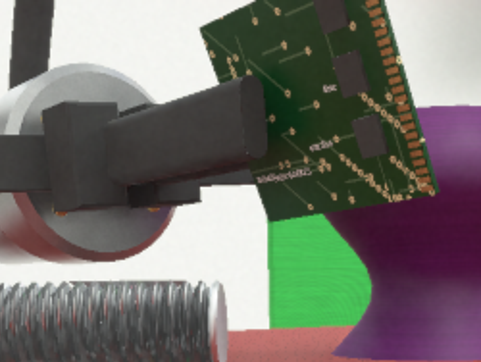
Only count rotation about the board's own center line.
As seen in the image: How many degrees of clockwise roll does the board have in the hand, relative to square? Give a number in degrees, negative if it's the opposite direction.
-18
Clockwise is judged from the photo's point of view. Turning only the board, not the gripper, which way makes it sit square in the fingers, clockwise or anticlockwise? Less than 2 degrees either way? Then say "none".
clockwise
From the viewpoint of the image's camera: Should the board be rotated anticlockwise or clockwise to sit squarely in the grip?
clockwise
